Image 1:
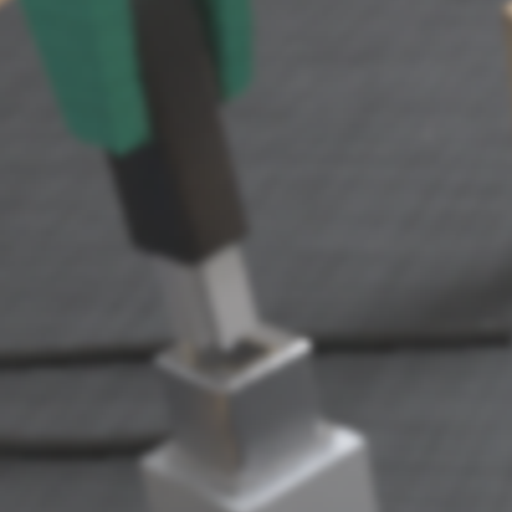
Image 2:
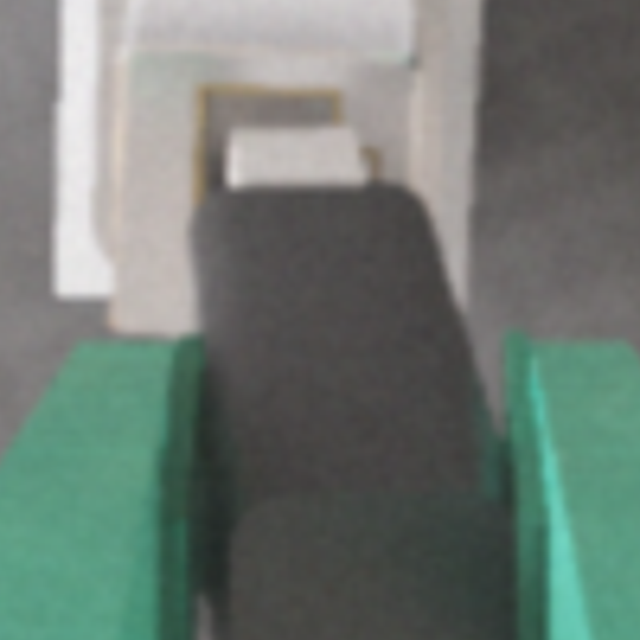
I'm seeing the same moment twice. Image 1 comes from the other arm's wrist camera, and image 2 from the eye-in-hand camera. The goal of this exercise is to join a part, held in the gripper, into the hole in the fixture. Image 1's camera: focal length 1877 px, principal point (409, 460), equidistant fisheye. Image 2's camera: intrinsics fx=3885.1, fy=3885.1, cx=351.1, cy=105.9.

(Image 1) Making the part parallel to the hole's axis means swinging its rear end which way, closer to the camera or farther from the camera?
Farther
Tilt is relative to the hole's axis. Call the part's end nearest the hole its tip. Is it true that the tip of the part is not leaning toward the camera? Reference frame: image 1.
Yes
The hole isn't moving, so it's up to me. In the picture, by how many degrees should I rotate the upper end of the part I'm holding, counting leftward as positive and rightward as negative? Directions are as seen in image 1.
-3°
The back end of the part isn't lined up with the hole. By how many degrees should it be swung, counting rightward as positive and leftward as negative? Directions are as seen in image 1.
+3°
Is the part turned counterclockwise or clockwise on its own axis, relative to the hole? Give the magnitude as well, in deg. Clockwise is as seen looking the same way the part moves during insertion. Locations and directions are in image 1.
Counterclockwise, 3°
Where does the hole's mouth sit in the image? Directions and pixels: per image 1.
(230, 349)
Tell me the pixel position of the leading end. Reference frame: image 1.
(215, 328)
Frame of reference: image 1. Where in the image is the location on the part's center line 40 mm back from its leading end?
(149, 83)
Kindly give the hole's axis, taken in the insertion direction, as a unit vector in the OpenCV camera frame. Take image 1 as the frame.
[0.13, 0.84, 0.53]
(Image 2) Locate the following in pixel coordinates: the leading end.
(291, 231)
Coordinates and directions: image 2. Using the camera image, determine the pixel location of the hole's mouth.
(264, 198)
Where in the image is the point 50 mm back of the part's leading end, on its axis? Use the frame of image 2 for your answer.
(366, 618)
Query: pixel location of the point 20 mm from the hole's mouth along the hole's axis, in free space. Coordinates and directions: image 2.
(259, 324)
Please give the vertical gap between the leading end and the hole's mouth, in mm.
4.2 mm
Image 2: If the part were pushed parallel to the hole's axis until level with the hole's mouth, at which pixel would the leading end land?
(292, 206)
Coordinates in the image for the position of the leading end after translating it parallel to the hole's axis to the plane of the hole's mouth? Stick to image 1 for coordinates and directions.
(220, 353)
